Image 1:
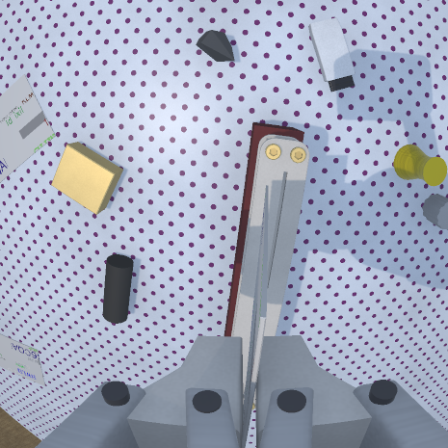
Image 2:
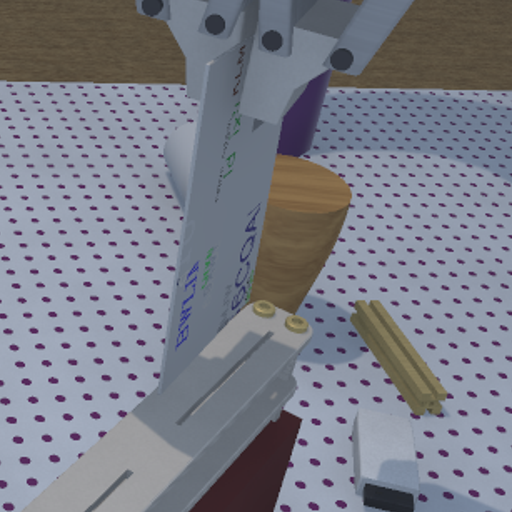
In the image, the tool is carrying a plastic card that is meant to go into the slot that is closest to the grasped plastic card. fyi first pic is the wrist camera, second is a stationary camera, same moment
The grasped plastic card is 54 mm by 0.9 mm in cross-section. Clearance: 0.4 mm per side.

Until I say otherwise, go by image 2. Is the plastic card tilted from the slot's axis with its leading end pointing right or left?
right
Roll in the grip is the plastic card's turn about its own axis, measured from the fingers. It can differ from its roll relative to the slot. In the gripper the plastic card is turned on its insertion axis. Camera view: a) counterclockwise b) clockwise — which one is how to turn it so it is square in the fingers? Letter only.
a
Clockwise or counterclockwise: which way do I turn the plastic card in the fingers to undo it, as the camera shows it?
counterclockwise
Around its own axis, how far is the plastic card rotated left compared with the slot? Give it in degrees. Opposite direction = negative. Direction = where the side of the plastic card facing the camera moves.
-3
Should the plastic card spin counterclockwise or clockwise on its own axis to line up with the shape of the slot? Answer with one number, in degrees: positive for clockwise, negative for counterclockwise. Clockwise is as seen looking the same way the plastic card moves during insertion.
3
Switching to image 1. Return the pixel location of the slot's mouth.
[275, 233]
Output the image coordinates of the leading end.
[260, 249]
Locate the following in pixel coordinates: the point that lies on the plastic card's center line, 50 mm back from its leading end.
[255, 321]
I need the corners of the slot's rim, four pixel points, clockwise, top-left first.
[283, 173], [287, 173], [268, 287], [264, 286]
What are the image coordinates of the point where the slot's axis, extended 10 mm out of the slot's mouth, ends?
[277, 242]
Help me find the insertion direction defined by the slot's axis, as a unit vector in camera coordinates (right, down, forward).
[0.01, -0.15, 0.99]
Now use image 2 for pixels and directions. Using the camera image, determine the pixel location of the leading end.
[206, 344]
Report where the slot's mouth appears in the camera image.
[227, 375]
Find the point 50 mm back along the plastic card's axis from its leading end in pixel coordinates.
[234, 173]
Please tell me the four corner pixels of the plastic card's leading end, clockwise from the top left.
[244, 302], [247, 303], [162, 393], [159, 391]
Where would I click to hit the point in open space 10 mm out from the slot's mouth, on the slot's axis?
[236, 345]
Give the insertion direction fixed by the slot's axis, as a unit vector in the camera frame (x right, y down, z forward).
[-0.12, 0.86, 0.50]
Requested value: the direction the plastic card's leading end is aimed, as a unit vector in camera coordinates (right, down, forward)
[-0.06, 0.88, 0.48]
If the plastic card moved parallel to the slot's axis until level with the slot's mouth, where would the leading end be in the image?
[199, 371]
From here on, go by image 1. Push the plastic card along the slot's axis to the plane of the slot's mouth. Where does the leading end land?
[259, 241]
